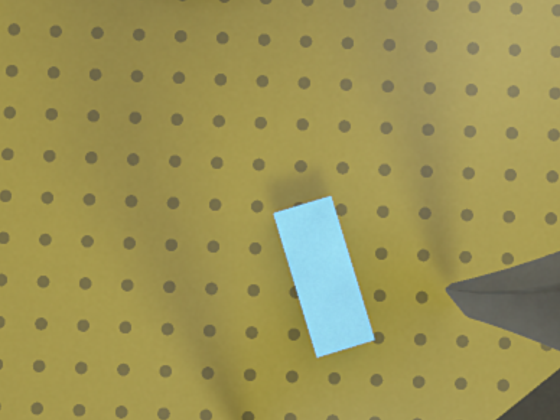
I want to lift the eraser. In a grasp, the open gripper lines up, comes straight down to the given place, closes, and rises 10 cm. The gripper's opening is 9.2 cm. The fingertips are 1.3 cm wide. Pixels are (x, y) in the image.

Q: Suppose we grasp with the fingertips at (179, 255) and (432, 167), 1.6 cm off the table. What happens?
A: The fingers miss it, and close on air.
